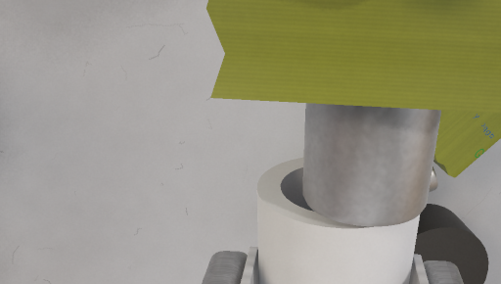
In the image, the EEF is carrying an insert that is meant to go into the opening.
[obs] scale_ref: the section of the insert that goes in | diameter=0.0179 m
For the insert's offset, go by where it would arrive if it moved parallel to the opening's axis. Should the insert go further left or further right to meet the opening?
left
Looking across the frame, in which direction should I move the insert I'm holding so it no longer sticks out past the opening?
To the left.
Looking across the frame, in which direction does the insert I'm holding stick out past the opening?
To the right.
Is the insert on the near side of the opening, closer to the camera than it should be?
Yes
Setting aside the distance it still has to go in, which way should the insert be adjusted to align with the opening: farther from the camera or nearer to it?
Farther
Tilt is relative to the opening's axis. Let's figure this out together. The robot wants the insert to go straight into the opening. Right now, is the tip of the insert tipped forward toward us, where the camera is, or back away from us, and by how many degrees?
Forward toward us, 3 degrees.
